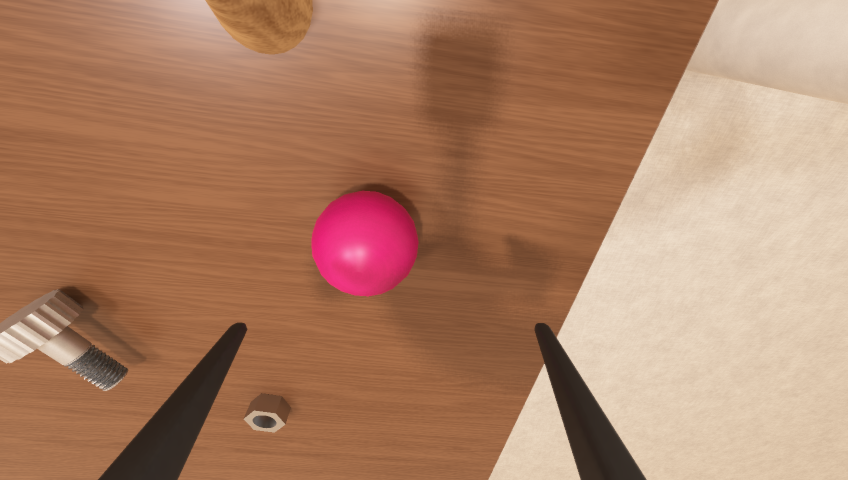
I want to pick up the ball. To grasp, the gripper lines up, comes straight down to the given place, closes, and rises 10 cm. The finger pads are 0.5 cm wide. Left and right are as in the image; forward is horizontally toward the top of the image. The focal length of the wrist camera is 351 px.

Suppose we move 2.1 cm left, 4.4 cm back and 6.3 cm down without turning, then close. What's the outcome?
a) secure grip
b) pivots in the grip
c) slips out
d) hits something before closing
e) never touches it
e

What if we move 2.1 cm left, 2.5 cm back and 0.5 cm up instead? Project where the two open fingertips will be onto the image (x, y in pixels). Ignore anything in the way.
(206, 381) and (476, 381)

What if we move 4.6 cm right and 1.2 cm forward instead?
(367, 302) and (667, 303)

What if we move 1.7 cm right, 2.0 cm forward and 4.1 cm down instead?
(312, 224) and (555, 226)

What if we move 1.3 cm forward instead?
(236, 301) and (540, 302)
